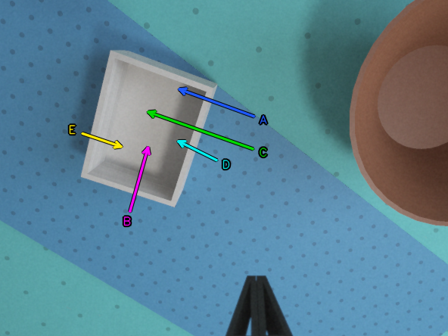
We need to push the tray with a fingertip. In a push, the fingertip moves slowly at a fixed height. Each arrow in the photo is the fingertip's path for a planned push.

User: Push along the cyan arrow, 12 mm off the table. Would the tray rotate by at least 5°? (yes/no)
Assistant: no
